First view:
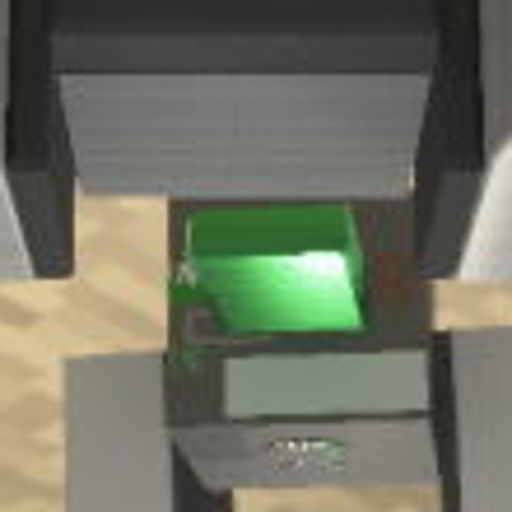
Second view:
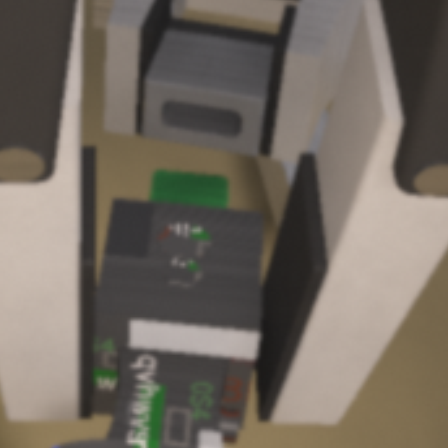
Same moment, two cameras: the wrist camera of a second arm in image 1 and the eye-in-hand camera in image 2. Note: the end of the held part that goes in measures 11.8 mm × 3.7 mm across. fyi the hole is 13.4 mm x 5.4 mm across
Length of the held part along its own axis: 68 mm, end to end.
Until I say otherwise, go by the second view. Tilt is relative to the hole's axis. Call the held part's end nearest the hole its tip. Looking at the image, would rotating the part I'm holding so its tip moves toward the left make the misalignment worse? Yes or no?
Yes

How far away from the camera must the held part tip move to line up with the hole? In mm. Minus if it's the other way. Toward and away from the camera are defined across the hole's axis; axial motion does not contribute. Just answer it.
1

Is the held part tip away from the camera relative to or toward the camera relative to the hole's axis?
toward
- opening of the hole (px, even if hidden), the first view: [244, 110]
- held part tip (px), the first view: [268, 232]
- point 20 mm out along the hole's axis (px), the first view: [244, 220]
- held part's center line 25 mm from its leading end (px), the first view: [304, 332]
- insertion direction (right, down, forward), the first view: [0.00, -0.29, -0.96]
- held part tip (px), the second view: [190, 181]
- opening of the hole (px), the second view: [201, 119]
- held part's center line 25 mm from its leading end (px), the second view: [179, 290]
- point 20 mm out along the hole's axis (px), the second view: [178, 187]
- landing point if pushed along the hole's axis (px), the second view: [211, 115]
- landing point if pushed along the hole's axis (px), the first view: [271, 126]
